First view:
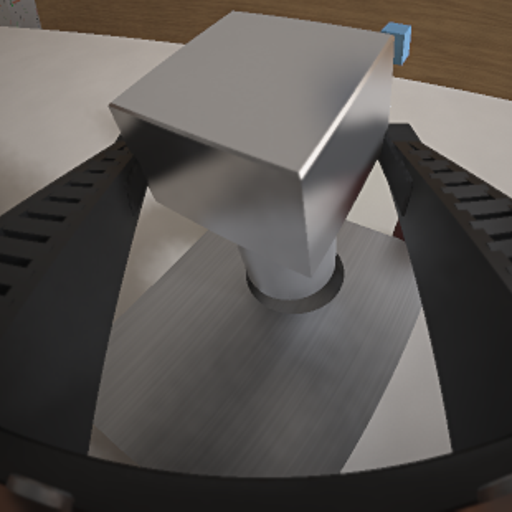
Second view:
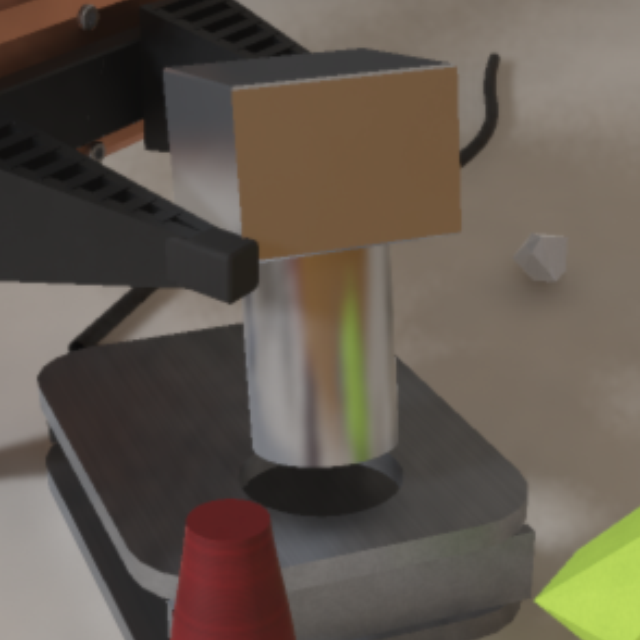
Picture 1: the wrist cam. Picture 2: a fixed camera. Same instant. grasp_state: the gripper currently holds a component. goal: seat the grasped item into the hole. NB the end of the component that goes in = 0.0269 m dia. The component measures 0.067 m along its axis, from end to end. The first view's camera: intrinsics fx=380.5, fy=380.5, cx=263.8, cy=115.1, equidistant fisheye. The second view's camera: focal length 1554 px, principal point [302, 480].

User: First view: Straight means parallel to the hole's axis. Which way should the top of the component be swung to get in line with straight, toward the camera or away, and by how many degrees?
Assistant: Away from the camera, 7°
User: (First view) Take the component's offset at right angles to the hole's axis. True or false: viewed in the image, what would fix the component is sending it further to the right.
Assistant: True
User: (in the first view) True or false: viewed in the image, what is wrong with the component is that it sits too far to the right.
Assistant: False
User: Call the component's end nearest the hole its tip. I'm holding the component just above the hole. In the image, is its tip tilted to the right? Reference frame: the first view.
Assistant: Yes
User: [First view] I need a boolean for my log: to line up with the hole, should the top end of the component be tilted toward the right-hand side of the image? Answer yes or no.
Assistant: yes
